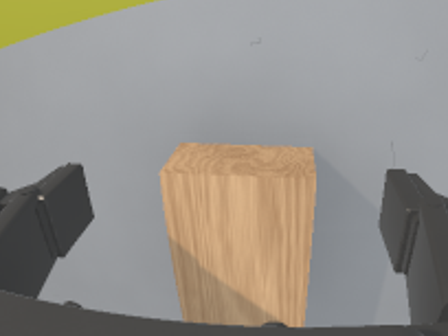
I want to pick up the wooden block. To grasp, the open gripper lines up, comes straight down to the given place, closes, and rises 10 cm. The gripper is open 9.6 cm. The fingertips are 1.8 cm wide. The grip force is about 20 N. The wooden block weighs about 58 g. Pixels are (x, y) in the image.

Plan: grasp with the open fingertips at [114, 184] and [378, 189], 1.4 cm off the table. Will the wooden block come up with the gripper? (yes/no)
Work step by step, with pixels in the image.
Way in: clear.
The fingers overlap it by 1.2 cm from their tips.
Width at the pads: 4.9 cm
Once gripped, the pads press on it head-on.
Weight: about 58 g
Center of mass: [243, 248], 2.7 cm horizontally from the middle of where it's gripped
The pads can hold that.
Answer: yes
